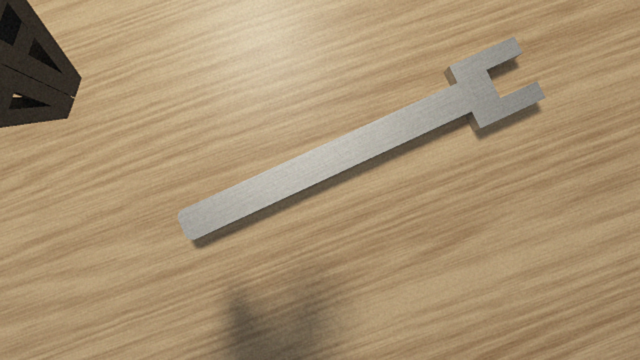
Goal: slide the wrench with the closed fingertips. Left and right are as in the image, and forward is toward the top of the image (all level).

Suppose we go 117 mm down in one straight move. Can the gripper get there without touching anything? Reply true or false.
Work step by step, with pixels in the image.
Path of the gripper's tip: [63, 94] to [217, 161]
Height above the table: 100 mm to -17 mm
After 100 mm, a finger hits the table at [200, 162].
Answer: false
